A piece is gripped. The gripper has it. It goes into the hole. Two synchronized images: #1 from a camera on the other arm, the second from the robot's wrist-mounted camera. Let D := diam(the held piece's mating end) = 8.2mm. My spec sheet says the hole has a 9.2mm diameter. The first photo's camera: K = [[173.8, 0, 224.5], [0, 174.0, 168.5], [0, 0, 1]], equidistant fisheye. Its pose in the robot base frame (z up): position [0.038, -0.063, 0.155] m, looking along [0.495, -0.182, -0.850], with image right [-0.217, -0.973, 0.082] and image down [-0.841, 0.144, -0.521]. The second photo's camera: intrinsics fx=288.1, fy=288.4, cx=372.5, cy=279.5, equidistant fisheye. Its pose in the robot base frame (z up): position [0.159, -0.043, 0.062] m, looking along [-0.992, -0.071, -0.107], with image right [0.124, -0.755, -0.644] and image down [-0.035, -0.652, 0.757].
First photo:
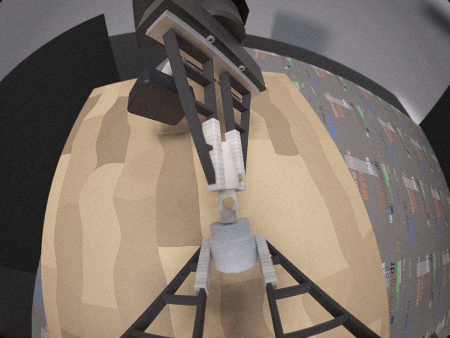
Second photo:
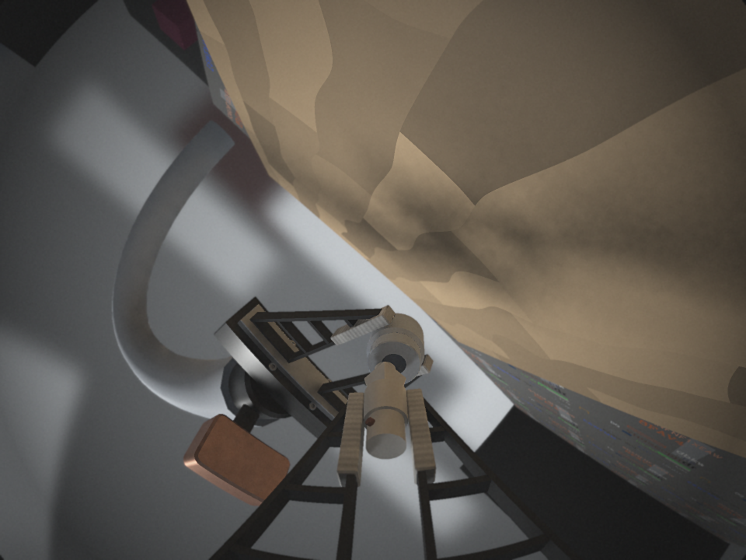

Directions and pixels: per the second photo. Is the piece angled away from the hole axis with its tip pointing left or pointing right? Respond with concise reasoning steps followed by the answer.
Tip at [385, 370]
30 mm back along its center line: [385, 426]
If it were straight, that would be at [374, 426]
The difference has a component of 11.5 px right
At about 3.52 px/mm, that's 11.5 / 3.52 = 3.3 mm
Its back end leans asin(3.3 / 30) = 6° that way, so its tip points left
Answer: left
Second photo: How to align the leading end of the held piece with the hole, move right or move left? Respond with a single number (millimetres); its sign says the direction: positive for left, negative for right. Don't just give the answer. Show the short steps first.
Tip at [385, 370], hole at [393, 364]
Gap along the axis ≈ 0.6 mm
Pushed straight in, it lands at [385, 369]
Its miss has a component of 7.7 px left
Scale that way ≈ 2.7 px/mm
Offset = 7.7 / 2.7 = 2.9 mm
Answer: -2.9
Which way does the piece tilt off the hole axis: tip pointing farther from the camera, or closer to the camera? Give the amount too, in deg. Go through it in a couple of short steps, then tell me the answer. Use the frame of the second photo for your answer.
If it were straight, the piece would be seen about 34° from end-on
It's seen about 33° from end-on
Its back end leans 34 - 33 = 1° closer to the camera, so its tip points farther from the camera
Answer: 1° farther
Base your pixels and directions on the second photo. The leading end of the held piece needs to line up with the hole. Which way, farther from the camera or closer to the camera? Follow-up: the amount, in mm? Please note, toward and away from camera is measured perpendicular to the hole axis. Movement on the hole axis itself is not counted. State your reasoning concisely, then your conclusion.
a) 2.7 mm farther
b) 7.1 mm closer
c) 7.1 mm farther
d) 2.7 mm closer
The second photo: tip at [385, 370], hole at [393, 364]
The first photo: tip at [228, 222], hole at [228, 221]
Let g be the gap along the axis, d the offset away from the second photo's camera, and s the offset to the right in the second photo
s ≈ -2.9 mm
In the second photo it looks 2.6 mm out along the axis: 0.53 g + 0.85 d + 0.02 s = 2.6
In the first photo it looks -0.1 mm out along the axis: 0.98 g - 0.13 d + 0.12 s = -0.1
Solving: g = 0.6 mm, d = 2.7 mm
Answer: d
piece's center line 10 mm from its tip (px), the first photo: [226, 201]
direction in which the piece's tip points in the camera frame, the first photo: [0.10, 0.97, -0.21]
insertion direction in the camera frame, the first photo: [0.17, 0.98, -0.12]
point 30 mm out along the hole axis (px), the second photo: [385, 419]
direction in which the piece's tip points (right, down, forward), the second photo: [0.03, -0.26, 0.96]
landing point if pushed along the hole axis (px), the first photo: [228, 223]
